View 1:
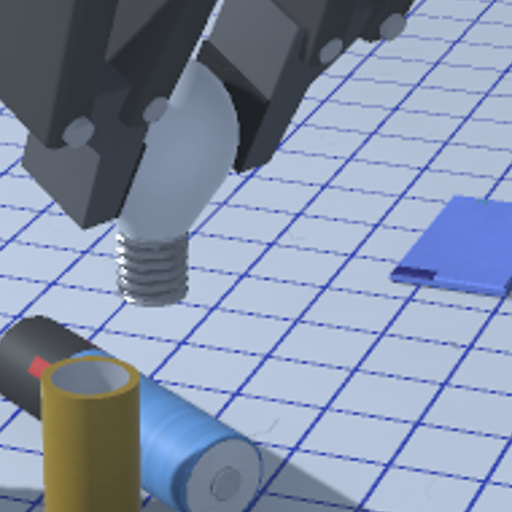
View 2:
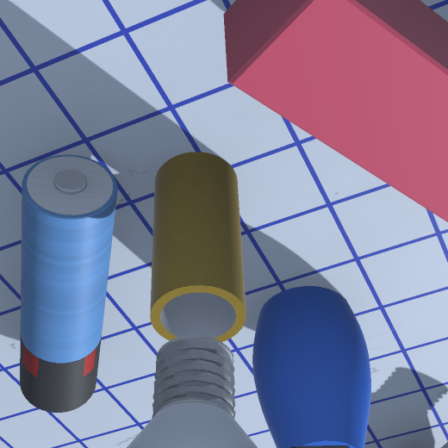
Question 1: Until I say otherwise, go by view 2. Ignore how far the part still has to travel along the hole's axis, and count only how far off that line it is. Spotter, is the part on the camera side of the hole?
Yes

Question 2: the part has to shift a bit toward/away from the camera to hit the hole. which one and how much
away, 15.1 mm

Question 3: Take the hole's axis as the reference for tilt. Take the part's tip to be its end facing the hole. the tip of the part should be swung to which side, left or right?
left

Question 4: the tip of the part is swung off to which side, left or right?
right

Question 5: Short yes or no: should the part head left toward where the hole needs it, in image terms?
No

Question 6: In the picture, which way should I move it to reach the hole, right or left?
right

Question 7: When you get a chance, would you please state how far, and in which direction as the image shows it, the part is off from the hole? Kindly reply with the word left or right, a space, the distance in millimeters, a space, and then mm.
left 0.6 mm
